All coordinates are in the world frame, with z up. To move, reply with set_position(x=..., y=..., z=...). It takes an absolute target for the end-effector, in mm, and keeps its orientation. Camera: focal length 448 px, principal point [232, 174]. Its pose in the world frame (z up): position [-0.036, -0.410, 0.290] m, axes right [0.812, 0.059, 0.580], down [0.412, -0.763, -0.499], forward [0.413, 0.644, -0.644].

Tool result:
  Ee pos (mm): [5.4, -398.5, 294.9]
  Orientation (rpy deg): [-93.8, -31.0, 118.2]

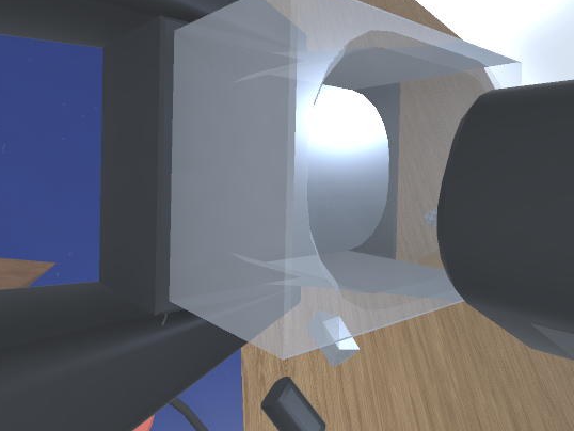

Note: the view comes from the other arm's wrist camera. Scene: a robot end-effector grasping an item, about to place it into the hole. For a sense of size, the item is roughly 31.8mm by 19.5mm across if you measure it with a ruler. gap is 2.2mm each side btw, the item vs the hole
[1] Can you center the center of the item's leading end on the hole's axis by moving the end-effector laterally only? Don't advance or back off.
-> set_position(x=-0.2, y=-395.8, z=297.6)

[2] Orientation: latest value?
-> [-93.8, -31.0, 118.2]
